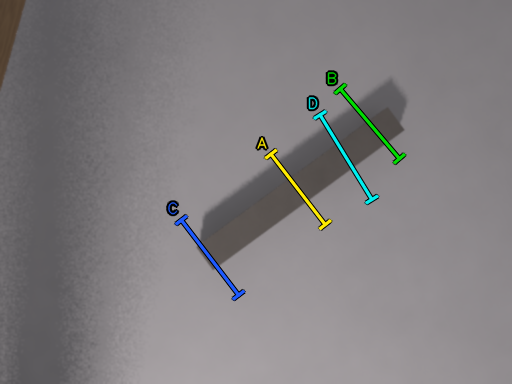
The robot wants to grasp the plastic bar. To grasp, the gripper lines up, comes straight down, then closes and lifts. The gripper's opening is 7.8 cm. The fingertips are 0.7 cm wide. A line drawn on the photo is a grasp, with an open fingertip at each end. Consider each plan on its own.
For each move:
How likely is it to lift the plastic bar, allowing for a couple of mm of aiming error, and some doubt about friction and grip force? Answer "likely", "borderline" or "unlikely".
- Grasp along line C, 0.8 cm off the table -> likely
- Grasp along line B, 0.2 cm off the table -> likely
